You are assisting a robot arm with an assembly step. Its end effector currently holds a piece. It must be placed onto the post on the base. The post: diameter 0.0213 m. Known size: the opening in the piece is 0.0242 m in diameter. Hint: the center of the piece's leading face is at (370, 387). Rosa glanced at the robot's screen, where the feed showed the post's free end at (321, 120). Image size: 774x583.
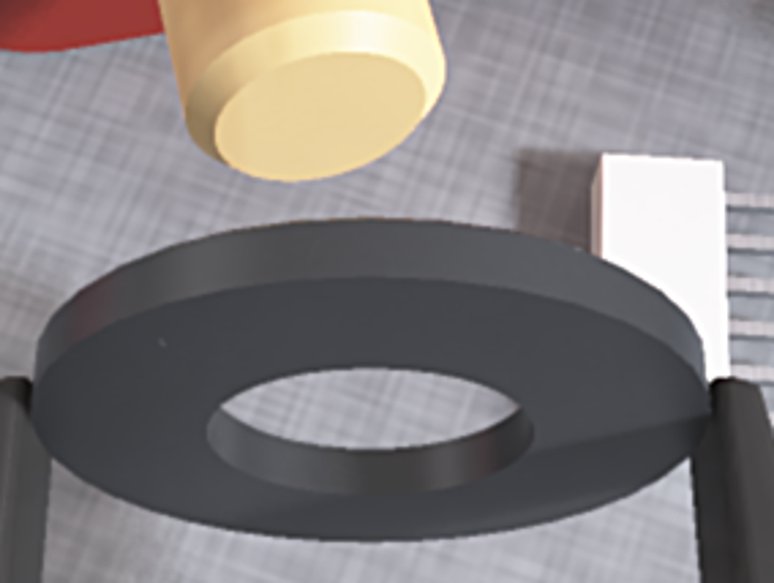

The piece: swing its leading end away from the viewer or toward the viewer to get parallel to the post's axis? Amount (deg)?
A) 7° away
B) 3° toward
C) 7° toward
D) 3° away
B

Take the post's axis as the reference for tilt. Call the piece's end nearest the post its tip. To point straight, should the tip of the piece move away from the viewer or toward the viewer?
toward
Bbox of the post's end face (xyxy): [215, 51, 426, 180]
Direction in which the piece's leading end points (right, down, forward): [0.00, -0.94, 0.33]

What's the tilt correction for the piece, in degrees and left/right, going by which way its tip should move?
13° left
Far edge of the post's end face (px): (334, 174)
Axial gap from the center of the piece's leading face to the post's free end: 23 mm
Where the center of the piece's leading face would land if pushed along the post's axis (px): (305, 124)
